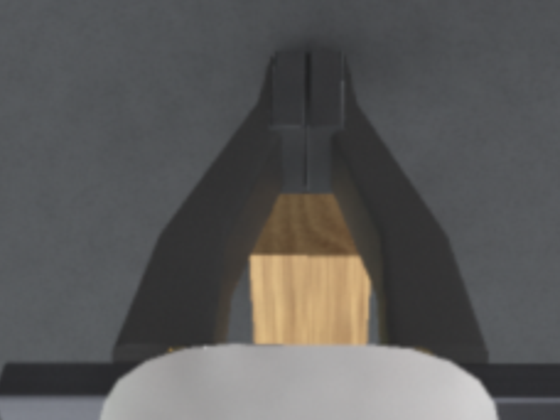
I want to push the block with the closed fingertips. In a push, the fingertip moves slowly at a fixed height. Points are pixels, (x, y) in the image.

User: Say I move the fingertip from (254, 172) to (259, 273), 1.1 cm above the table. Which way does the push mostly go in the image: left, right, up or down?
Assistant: down

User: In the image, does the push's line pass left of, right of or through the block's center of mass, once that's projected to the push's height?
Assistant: Left of it

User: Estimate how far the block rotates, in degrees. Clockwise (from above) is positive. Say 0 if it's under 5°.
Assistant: -28
